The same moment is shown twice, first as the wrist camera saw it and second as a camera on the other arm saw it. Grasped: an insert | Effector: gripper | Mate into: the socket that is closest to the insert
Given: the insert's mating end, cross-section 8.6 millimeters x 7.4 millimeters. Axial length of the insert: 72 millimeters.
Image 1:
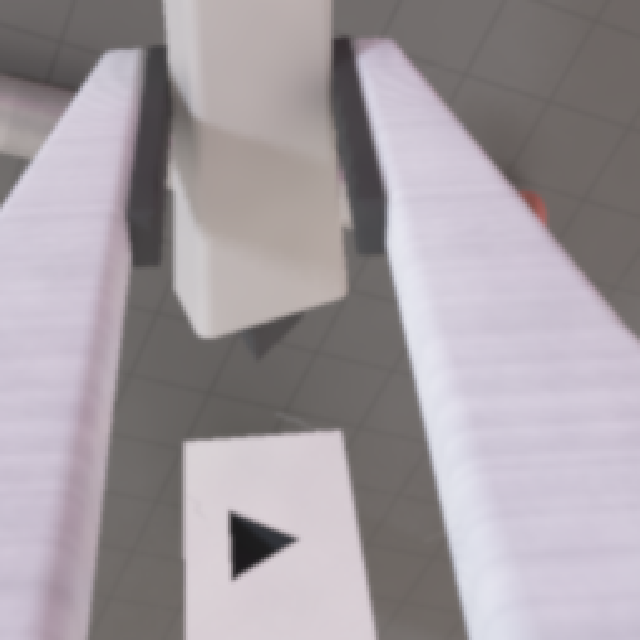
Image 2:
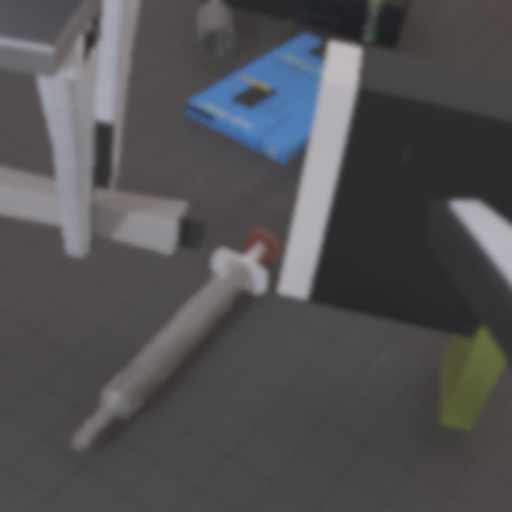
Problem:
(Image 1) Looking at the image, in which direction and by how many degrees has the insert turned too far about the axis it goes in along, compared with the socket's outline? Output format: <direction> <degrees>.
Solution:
counterclockwise 18
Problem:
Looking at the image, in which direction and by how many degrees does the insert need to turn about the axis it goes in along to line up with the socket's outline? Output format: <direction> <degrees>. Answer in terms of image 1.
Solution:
clockwise 18
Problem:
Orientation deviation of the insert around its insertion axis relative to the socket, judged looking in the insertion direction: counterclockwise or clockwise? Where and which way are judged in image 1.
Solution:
counterclockwise
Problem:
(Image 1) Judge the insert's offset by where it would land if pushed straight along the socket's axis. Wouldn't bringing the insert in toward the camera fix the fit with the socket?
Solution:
Yes
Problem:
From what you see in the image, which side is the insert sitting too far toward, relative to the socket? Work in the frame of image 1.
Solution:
The right
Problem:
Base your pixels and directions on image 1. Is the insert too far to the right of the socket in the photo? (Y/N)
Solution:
Y
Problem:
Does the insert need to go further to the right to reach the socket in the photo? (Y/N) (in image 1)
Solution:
N
